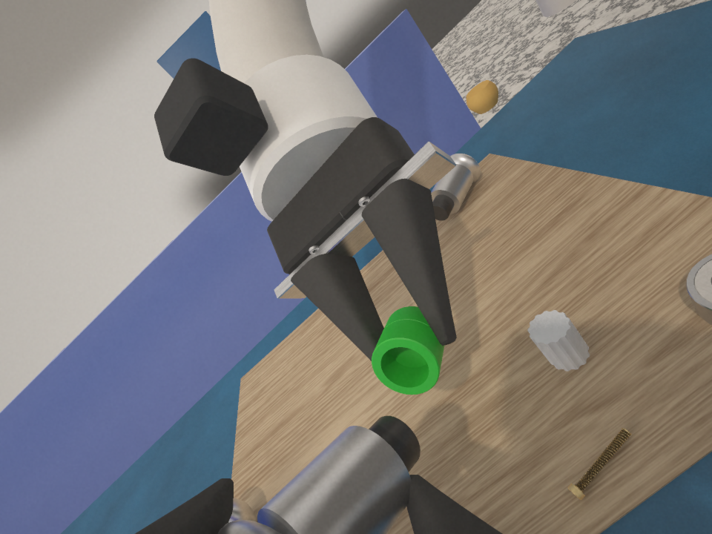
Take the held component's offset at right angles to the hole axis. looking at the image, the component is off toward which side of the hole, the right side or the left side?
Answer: the right side

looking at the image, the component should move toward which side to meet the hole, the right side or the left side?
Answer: the left side

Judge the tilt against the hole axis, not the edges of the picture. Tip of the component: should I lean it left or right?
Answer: Left.

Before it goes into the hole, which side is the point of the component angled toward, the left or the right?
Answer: It's angled toward the right.

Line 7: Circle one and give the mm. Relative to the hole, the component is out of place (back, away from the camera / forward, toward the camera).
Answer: Back, away from the camera, 2.3 mm

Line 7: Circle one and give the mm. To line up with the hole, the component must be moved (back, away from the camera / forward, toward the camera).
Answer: Forward, toward the camera, 2.3 mm
